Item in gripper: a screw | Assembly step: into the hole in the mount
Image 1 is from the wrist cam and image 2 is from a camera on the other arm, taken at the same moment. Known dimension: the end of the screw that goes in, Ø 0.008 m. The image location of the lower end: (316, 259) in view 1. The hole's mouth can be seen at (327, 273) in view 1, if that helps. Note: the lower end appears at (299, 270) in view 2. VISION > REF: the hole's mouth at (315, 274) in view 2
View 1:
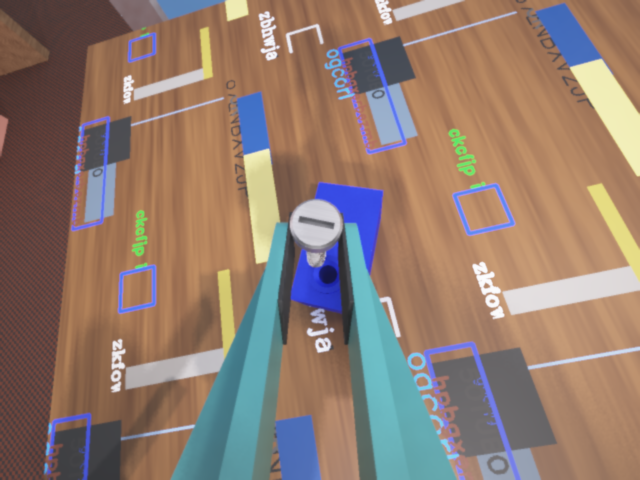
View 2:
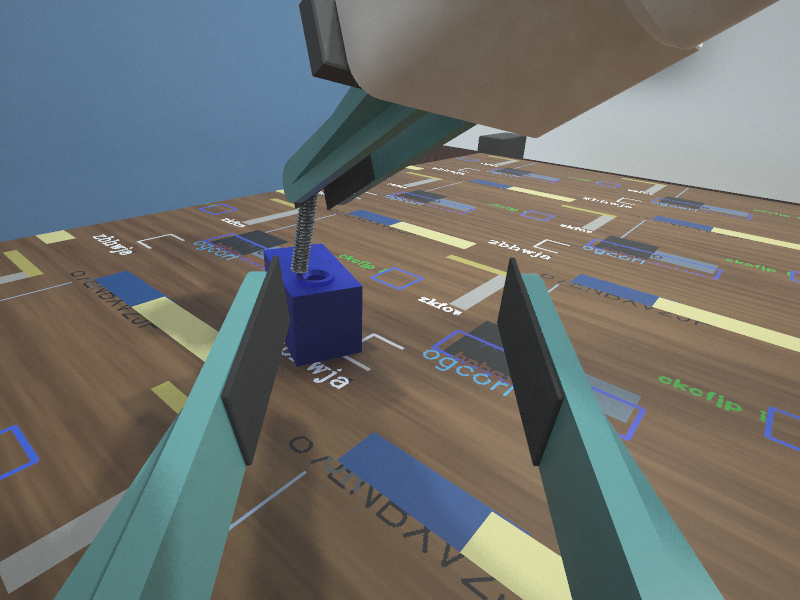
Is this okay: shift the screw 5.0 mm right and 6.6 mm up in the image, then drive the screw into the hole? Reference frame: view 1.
No. That move goes the wrong way. Tilt the screw's top 10° left, pivoting on its lower end. Shift the screw 5.0 mm right and 6.6 mm down in the image. Then guide it straight in.
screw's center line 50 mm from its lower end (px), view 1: (316, 224)
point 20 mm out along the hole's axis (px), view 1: (319, 264)
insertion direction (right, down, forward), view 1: [0.17, 0.29, 0.94]
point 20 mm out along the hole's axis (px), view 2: (314, 233)
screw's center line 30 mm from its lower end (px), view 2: (307, 207)
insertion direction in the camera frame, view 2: [-0.05, 0.89, 0.45]
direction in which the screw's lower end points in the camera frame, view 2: [-0.20, 0.91, 0.36]
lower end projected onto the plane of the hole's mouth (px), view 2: (299, 272)
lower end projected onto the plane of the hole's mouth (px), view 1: (316, 259)

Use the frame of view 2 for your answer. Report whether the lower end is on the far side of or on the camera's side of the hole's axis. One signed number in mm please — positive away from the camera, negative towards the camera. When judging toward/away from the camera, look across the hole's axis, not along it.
+3.5

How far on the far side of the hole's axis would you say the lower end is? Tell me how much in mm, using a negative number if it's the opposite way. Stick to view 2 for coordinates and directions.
+3.5

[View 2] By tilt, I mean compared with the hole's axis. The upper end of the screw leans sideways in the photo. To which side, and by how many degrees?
Right, 10°

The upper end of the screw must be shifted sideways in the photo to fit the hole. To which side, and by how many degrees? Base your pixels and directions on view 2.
Left, 10°
